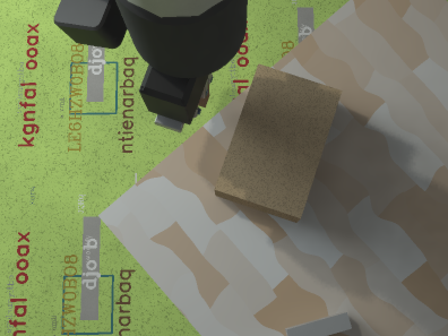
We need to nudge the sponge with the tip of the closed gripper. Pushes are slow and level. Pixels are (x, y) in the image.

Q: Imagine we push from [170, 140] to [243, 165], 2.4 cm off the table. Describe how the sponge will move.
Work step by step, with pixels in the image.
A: In the image, it goes mostly right.
The center of mass is at [277, 144]. Projected to the push's height, it's at [278, 140].
The push's line passes below the center of mass.
Pushing right, below the center of mass, turns it counterclockwise.
Answer: It slides, and turns counterclockwise by about 10° (seen from above).
